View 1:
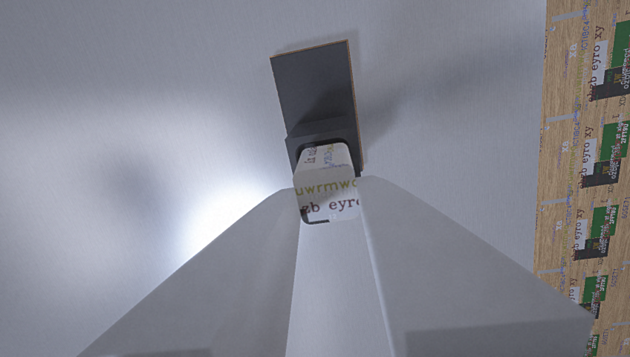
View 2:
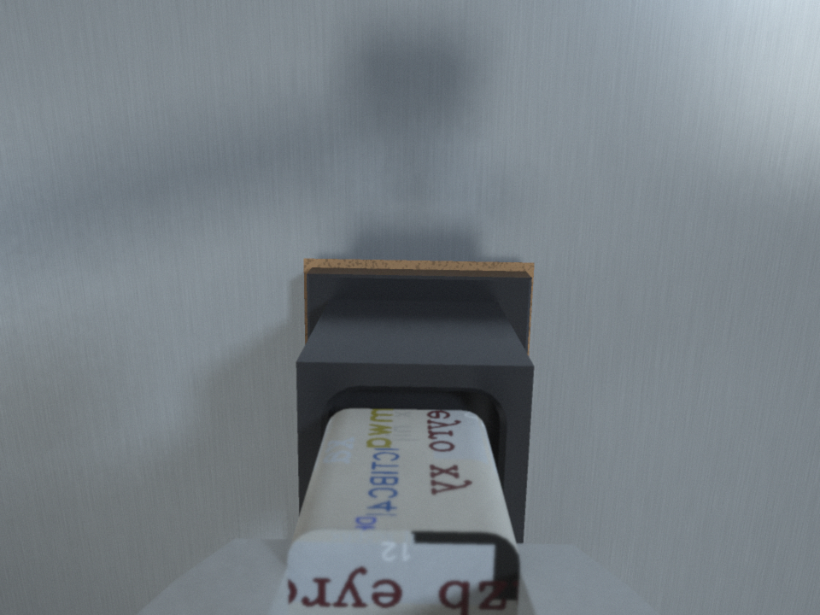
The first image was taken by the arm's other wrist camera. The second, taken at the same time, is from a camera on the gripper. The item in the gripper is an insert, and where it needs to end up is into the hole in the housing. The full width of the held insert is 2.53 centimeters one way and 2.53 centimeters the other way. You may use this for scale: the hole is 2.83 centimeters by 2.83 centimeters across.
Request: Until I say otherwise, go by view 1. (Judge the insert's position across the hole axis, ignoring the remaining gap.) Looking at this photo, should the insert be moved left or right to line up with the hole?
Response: It should be moved left.
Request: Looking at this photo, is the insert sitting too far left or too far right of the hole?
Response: It's sitting too far right.
